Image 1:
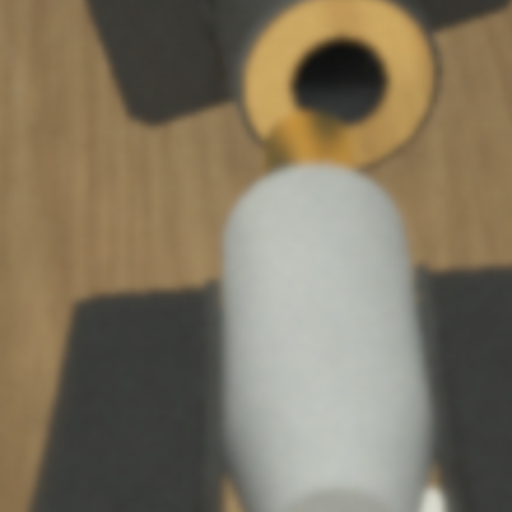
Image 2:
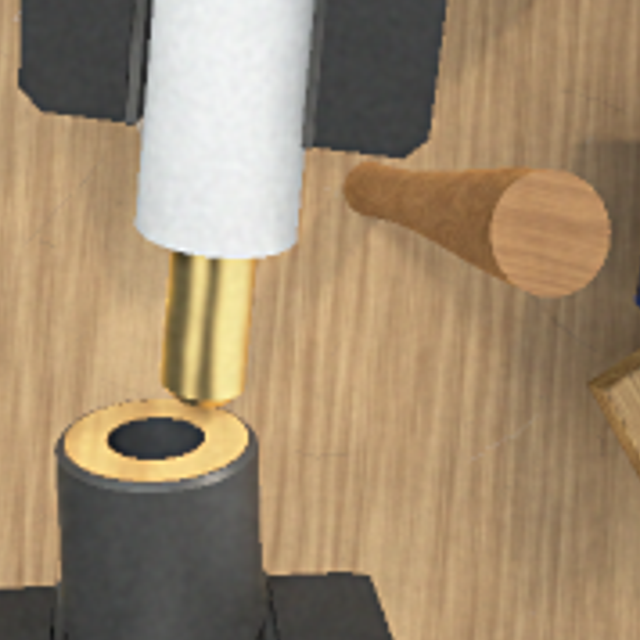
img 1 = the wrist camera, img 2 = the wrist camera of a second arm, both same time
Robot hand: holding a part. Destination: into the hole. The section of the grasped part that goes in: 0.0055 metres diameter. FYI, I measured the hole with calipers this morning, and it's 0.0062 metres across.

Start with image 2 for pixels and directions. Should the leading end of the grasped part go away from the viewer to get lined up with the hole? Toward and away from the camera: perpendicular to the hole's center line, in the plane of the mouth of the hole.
No
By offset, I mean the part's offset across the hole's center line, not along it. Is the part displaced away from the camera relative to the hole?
Yes
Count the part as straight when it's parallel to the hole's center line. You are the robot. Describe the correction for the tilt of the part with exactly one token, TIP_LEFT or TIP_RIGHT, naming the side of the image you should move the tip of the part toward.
TIP_RIGHT
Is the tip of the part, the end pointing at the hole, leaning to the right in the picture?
No
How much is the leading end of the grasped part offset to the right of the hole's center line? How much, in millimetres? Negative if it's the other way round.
3.0
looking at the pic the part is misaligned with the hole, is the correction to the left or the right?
to the left
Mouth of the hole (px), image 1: (339, 82)
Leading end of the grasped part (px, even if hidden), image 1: (307, 146)
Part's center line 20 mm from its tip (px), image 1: (322, 345)
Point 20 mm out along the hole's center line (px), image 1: (403, 259)
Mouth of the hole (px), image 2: (156, 438)
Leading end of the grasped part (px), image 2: (201, 394)
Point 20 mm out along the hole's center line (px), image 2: (143, 129)
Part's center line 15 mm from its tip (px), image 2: (221, 168)
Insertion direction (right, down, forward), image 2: [0.04, 0.99, 0.15]
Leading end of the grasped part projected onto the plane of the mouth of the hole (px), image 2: (202, 420)
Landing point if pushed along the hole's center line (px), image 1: (303, 132)
